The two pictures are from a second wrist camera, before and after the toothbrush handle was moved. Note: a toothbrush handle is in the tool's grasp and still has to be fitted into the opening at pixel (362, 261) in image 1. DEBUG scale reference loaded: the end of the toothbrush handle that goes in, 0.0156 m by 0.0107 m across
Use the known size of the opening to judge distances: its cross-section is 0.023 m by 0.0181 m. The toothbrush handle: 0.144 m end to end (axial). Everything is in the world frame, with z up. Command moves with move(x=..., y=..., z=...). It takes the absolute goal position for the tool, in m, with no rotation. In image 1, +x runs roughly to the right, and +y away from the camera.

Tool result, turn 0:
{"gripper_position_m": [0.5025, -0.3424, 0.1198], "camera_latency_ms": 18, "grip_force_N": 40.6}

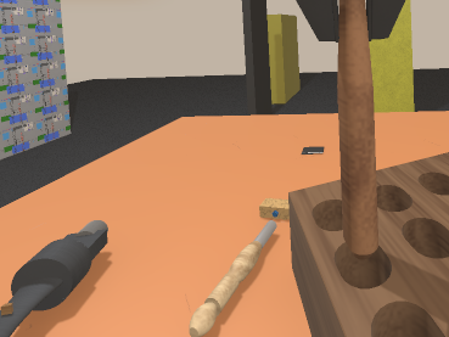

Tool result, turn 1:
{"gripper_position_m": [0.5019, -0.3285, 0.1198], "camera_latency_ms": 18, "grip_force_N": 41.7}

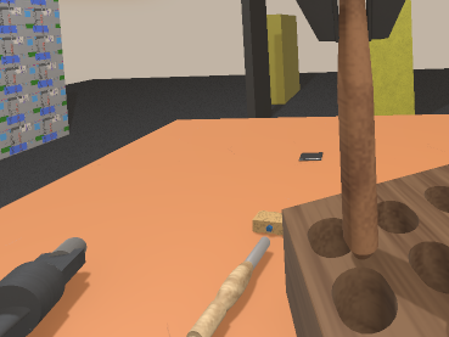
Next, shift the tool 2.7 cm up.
move(x=0.5019, y=-0.3285, z=0.1468)

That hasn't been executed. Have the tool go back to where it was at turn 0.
move(x=0.5025, y=-0.3424, z=0.1198)
